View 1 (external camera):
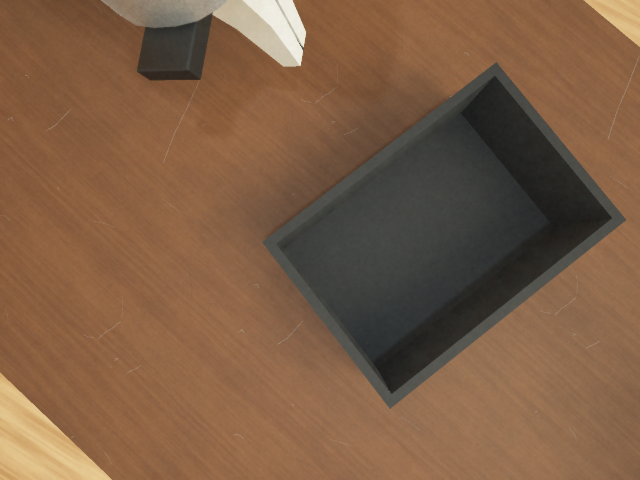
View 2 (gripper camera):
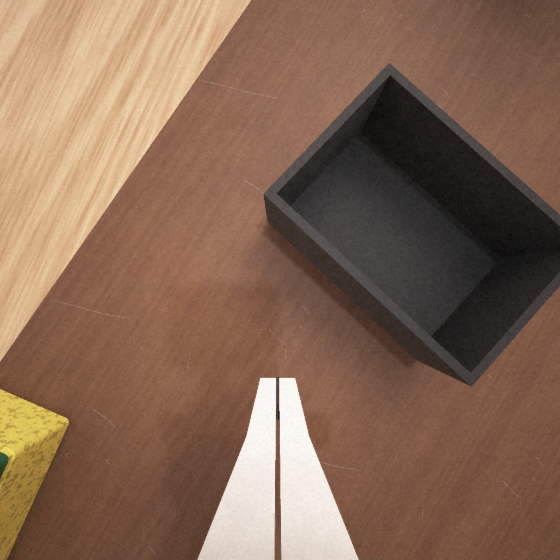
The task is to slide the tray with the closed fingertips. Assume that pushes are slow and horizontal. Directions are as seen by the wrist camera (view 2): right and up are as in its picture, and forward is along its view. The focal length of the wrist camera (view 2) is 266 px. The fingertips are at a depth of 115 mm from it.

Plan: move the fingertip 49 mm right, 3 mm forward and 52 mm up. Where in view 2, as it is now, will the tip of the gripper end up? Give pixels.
(387, 263)

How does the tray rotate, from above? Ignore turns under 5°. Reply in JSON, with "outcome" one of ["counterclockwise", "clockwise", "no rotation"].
{"outcome": "no rotation"}
